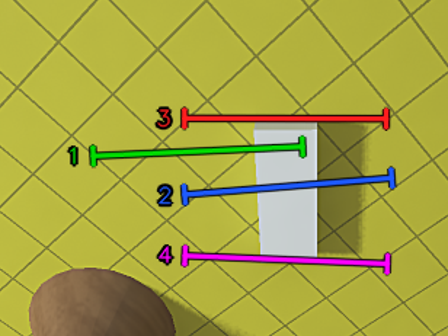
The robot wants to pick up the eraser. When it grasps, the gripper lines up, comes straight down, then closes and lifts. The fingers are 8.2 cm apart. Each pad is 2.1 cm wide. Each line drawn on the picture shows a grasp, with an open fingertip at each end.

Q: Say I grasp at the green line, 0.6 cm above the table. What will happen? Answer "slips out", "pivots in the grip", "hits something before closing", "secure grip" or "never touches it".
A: hits something before closing
